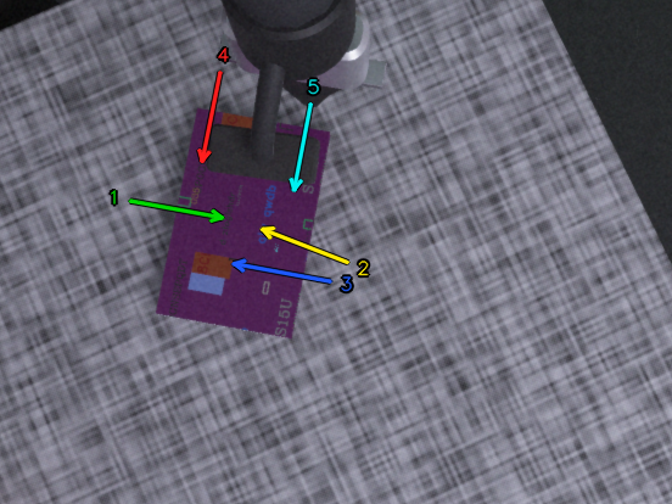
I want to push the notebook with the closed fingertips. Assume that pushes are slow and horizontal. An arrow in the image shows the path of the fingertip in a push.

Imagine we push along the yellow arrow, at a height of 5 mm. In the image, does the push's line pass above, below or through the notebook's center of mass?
Through it

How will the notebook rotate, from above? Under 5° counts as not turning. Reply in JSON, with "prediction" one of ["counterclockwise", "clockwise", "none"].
{"prediction": "none"}
